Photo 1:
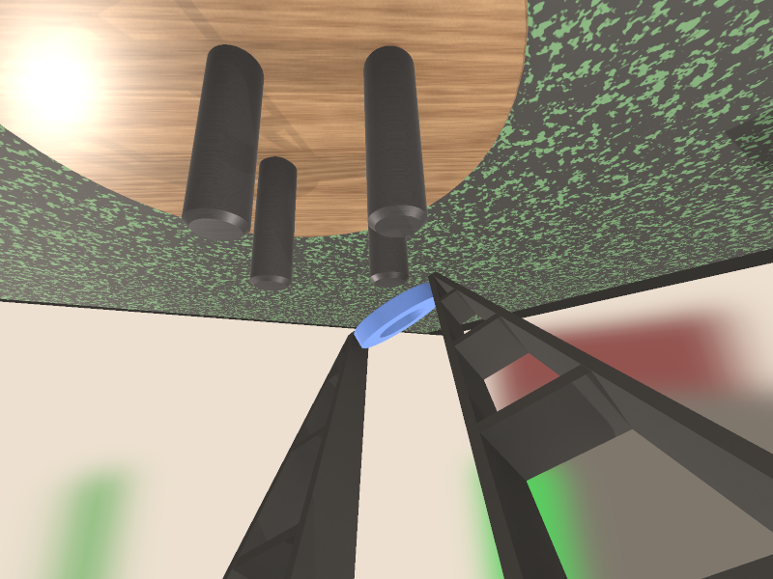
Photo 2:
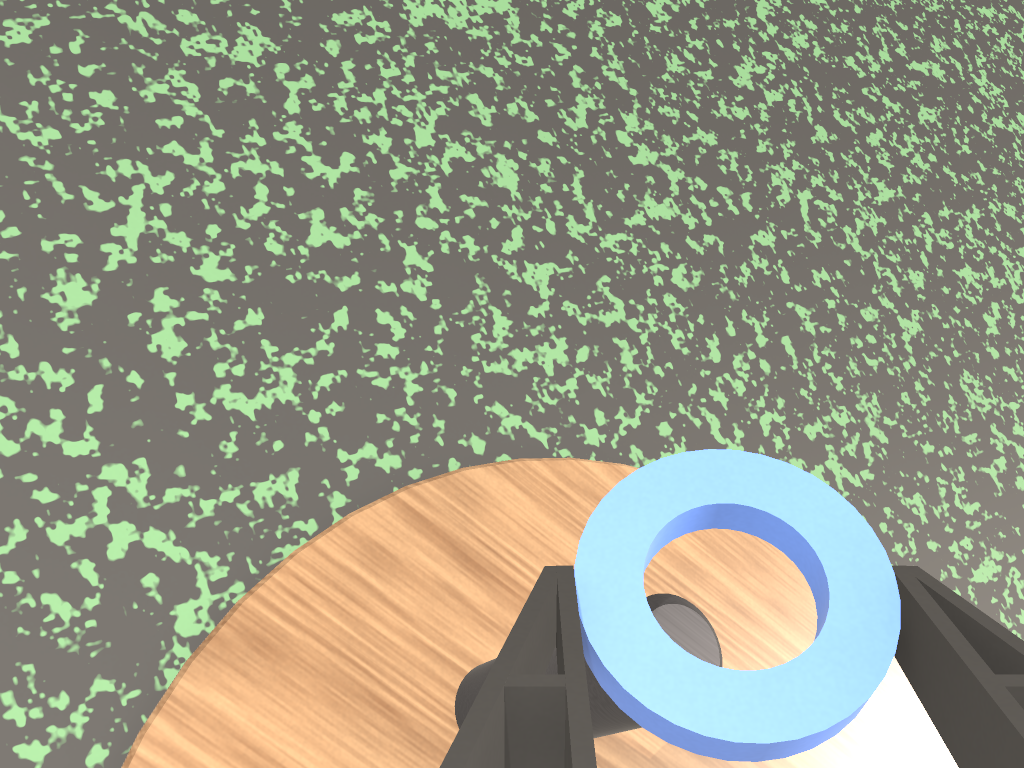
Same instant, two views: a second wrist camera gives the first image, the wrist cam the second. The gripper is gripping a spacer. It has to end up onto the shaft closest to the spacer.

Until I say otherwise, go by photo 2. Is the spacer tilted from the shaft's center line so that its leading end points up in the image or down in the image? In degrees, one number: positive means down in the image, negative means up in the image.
20
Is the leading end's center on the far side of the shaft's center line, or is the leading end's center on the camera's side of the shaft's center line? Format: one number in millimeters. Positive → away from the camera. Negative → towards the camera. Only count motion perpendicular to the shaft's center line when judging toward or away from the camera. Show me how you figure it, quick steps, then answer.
Photo 2: leading end at (727, 606), shaft at (680, 651)
Photo 1: leading end at (394, 309), shaft at (389, 282)
Let g be the gap along the axis, d the offset away from photo 2's camera, and s the offset downward in photo 2
s ≈ -3.9 mm
In photo 2 it looks 8.1 mm out along the axis: 0.6 g + 0.8 d + 0.02 s = 8.1
In photo 1 it looks 12.3 mm out along the axis: 0.95 g + 0.23 d - 0.22 s = 12.3
Solving: g = 11.7 mm, d = 1.5 mm
Final answer: 1.5
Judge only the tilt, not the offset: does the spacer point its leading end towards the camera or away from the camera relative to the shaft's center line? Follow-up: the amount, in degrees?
away, 21 degrees
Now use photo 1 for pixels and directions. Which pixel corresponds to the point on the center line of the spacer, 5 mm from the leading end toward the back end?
(400, 319)
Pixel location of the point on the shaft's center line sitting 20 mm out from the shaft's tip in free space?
(391, 326)
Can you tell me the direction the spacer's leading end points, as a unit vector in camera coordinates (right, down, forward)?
[-0.52, -0.81, 0.27]
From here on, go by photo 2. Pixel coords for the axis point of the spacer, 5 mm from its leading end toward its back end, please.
(733, 589)
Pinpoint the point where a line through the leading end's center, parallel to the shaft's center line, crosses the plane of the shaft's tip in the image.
(678, 623)
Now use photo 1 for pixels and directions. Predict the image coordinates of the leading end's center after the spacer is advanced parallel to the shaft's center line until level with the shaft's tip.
(393, 285)
